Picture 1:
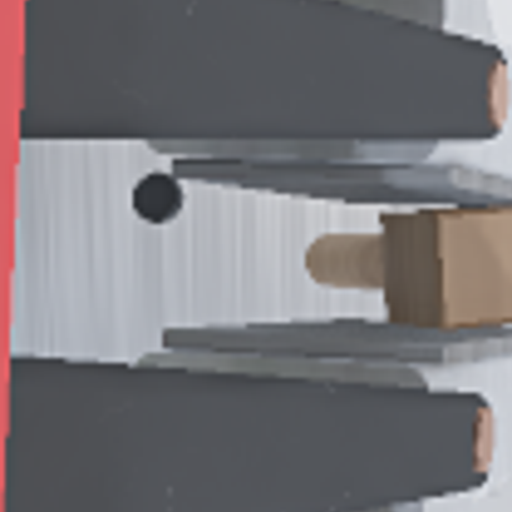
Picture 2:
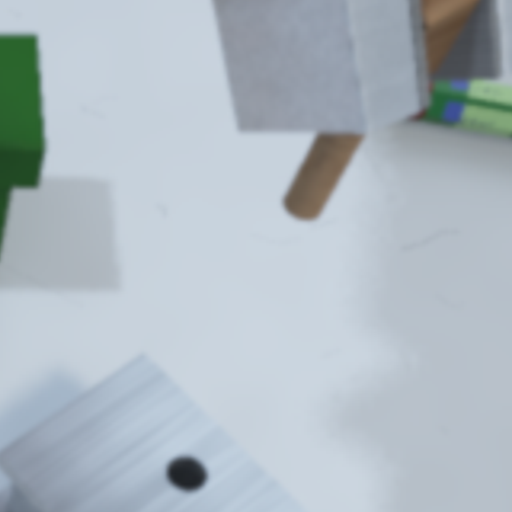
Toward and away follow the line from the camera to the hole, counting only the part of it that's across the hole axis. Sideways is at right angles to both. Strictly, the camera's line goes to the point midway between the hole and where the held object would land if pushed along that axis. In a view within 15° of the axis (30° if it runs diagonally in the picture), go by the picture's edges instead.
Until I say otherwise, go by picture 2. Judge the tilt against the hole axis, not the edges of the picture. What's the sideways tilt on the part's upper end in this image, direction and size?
Right, 4.2°

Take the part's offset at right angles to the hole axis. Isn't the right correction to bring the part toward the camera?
Yes

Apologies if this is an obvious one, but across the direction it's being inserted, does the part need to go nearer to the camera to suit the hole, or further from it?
nearer

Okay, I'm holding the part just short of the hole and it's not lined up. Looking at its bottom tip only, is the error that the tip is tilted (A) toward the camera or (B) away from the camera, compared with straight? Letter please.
A
